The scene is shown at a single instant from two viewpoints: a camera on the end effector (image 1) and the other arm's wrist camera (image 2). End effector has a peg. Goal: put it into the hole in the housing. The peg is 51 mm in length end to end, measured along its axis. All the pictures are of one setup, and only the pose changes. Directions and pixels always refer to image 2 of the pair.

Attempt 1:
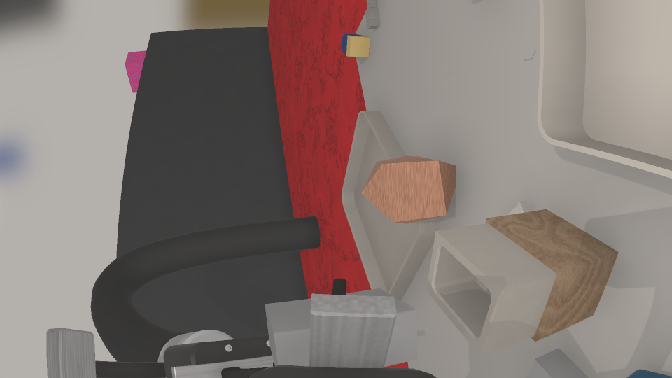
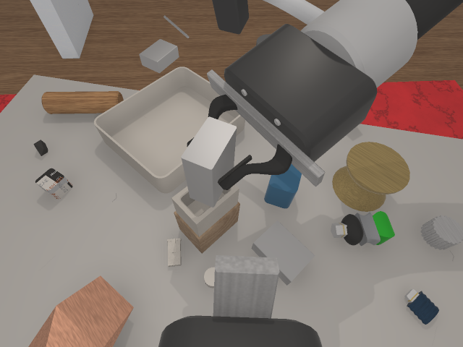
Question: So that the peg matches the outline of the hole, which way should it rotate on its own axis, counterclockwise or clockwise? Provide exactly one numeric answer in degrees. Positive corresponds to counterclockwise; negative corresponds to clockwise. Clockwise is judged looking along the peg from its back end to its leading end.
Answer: -22

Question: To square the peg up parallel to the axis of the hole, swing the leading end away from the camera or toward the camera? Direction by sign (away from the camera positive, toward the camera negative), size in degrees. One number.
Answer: 0

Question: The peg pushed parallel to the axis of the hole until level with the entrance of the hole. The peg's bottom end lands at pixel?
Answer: (213, 199)

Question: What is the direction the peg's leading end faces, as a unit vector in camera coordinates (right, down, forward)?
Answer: [-0.04, 0.52, 0.85]

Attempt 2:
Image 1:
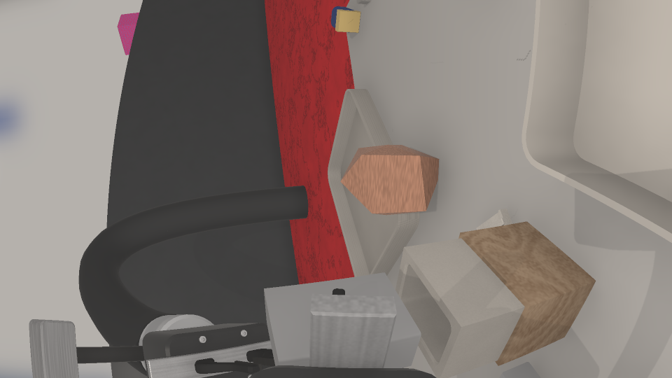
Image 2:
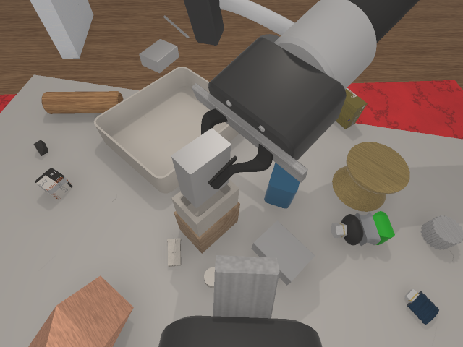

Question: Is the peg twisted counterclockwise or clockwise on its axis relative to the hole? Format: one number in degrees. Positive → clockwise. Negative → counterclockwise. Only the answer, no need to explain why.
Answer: 0

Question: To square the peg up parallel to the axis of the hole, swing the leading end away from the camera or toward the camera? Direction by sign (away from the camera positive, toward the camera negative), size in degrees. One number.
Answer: 0

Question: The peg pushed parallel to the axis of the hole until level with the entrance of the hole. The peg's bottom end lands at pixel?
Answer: (206, 193)

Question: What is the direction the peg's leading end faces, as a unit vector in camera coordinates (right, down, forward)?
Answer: [-0.04, 0.52, 0.85]

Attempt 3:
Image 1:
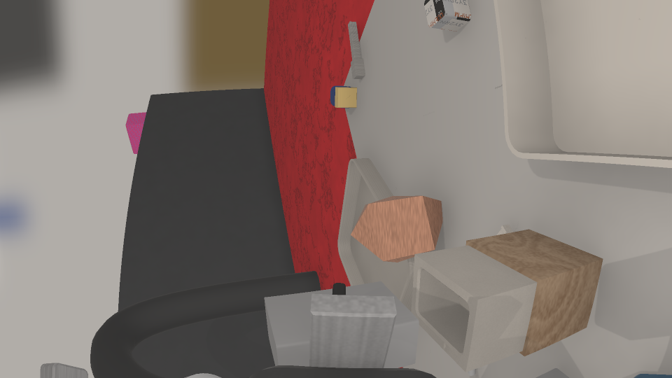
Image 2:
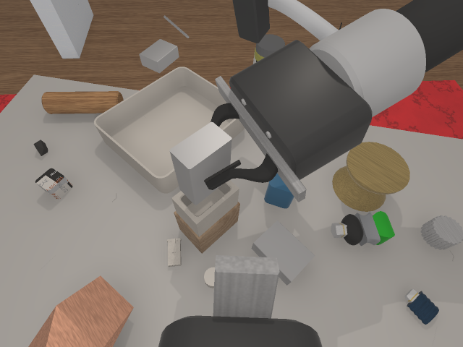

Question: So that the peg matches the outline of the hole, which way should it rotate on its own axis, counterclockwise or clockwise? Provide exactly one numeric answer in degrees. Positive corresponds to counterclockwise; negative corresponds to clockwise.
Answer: 0

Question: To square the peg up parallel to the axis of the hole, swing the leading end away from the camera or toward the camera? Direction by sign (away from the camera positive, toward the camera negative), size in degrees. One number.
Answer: 0

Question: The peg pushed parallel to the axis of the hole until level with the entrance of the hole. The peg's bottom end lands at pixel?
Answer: (206, 194)

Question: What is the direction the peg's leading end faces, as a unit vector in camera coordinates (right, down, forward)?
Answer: [-0.04, 0.52, 0.85]

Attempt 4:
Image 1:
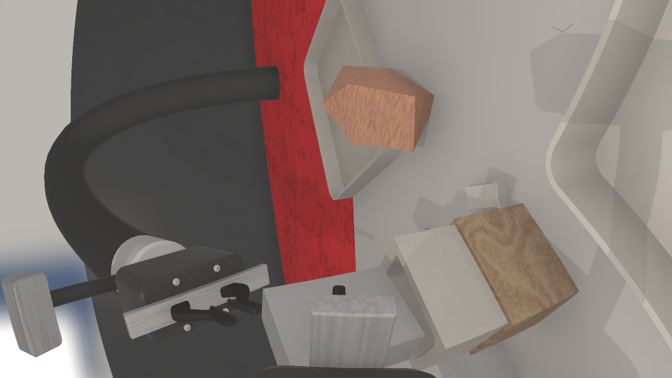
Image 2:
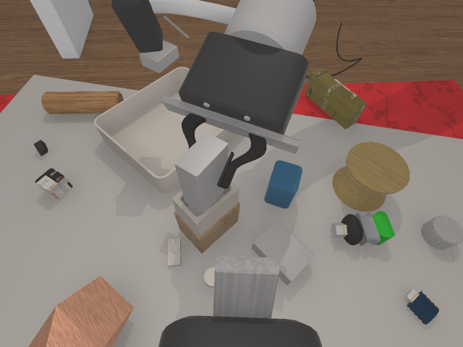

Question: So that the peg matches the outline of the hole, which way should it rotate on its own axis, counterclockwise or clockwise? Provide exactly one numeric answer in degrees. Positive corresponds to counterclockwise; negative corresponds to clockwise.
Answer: -11

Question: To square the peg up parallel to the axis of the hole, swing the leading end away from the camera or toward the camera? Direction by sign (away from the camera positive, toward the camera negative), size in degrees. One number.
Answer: 5

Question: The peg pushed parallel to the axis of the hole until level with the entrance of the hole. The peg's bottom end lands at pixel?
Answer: (207, 194)

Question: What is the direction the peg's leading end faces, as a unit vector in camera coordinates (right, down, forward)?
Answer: [0.00, 0.60, 0.80]

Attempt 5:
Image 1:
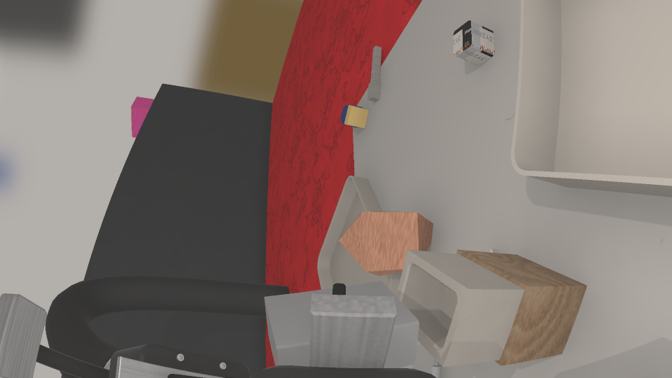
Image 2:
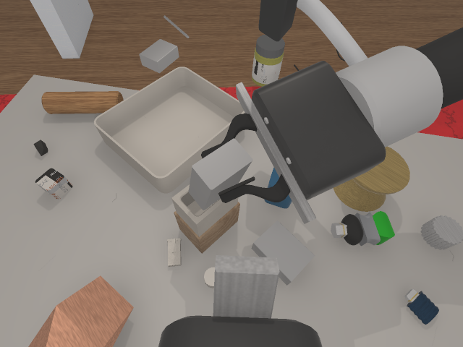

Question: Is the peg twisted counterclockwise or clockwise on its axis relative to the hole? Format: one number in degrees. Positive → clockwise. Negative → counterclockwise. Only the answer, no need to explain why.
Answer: 3

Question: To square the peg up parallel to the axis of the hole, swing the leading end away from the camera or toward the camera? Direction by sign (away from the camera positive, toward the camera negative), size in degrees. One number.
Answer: -11

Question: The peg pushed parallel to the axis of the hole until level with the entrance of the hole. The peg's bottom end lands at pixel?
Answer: (213, 195)

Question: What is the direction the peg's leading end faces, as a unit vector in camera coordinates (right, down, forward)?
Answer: [-0.20, 0.36, 0.91]
